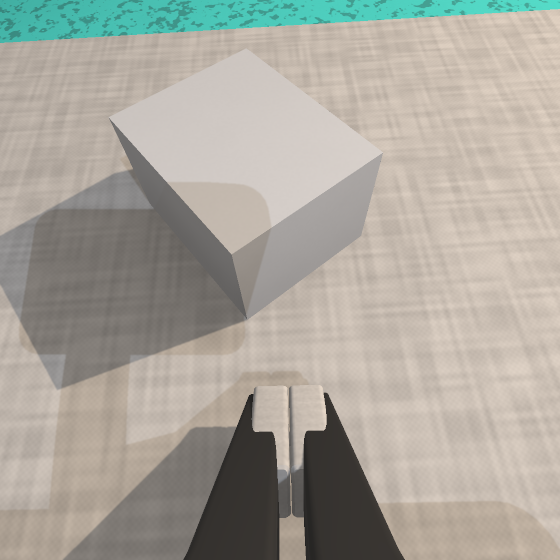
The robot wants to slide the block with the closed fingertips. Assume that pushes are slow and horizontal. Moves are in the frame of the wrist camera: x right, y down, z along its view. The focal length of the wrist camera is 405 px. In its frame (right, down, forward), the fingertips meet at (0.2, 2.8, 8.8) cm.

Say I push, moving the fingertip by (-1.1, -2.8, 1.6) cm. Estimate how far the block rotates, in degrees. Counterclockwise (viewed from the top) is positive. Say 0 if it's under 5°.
-7

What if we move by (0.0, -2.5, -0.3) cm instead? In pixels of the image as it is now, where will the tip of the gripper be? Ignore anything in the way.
(289, 290)

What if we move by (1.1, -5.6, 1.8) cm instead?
(328, 173)
